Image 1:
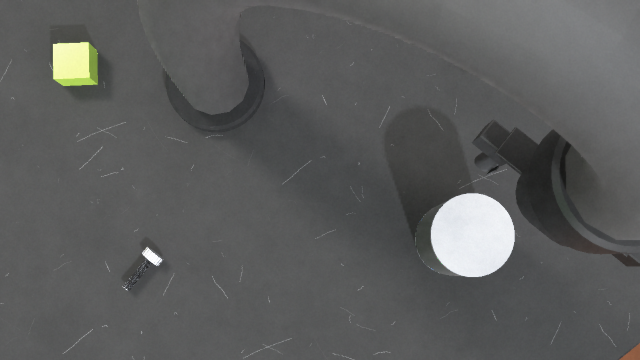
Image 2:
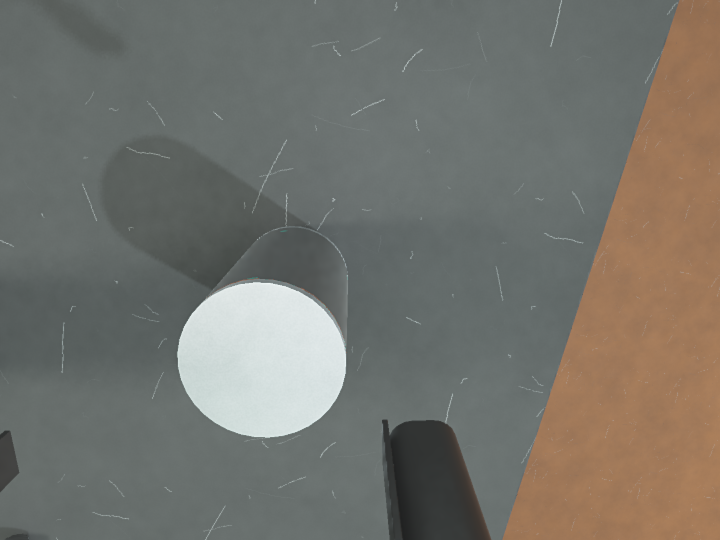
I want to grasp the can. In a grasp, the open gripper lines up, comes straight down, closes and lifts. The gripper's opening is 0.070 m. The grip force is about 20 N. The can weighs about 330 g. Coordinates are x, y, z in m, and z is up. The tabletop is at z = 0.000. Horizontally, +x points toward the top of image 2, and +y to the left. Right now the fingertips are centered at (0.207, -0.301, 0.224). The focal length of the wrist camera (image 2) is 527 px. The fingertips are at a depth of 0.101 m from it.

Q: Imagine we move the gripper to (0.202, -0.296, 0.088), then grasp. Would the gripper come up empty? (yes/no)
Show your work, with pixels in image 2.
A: Open fingertips: (195, 280) and (353, 276)
Their height above the table: 0.088 m
Way in: clear.
The fingers overlap it by 0.034 m from their tips.
They meet a corner or a slope.
That's too steep for friction to hold.
Answer: yes
